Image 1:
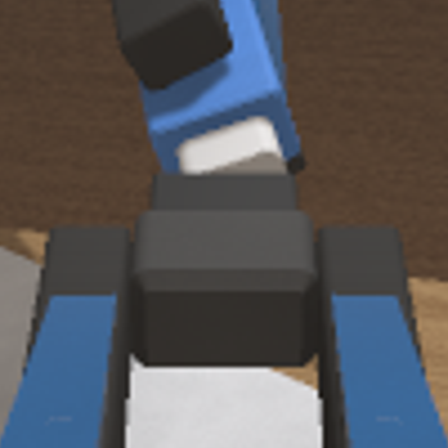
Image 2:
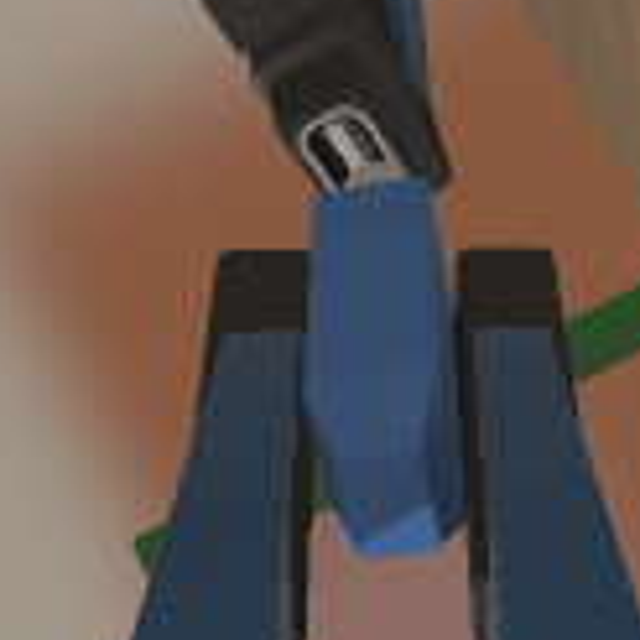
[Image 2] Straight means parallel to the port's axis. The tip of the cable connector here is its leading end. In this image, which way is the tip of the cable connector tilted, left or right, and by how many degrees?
Right, 7.6 degrees

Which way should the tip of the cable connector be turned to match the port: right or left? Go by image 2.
Left

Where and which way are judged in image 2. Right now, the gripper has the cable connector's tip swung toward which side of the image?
Right

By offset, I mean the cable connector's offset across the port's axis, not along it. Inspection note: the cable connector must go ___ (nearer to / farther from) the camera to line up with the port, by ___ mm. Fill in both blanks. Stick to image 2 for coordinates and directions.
Nearer to, 1.1 mm

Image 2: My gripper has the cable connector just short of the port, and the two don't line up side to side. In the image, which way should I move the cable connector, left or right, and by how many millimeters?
Left, 1.8 mm

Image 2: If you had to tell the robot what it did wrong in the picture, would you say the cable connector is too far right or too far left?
I'd say it's too far right.

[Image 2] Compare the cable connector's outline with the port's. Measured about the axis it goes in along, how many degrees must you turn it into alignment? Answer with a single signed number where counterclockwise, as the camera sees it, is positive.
+17.7 degrees

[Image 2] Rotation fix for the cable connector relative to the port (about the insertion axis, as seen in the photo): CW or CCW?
CCW

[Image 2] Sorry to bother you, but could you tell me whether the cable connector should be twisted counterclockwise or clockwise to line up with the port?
Counterclockwise

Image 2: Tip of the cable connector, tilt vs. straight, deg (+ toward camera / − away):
-6.9°

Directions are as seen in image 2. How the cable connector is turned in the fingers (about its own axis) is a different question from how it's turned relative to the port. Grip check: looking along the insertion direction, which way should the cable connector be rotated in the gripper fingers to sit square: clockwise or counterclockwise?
Clockwise
